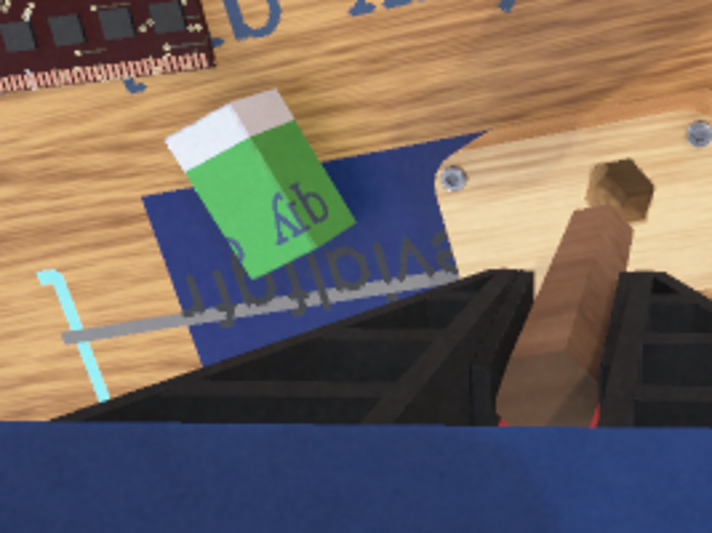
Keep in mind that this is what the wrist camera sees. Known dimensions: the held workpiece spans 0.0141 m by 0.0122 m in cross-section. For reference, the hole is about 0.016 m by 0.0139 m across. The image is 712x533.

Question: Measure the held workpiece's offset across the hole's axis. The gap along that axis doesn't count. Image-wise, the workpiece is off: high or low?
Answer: Low

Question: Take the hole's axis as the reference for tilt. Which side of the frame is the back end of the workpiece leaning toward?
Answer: Right

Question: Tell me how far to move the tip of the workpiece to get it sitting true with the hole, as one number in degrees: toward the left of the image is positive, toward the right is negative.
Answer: -9°

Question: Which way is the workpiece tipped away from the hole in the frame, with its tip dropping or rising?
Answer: dropping

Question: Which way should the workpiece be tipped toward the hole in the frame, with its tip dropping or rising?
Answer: rising

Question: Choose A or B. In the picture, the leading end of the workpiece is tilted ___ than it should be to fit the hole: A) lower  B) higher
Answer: A
